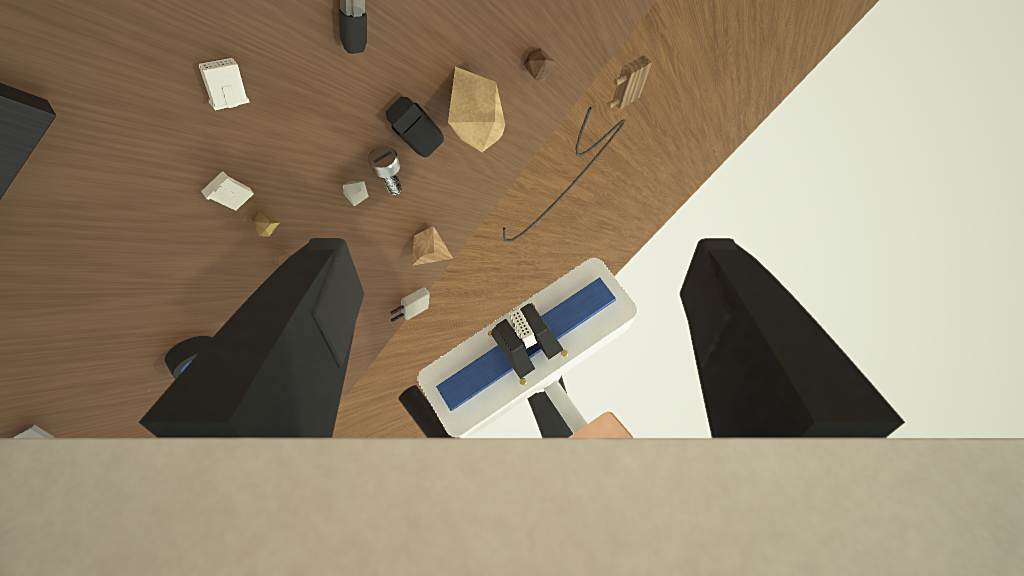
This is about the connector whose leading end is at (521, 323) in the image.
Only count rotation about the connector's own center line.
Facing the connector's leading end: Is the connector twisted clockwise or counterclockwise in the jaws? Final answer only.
Clockwise
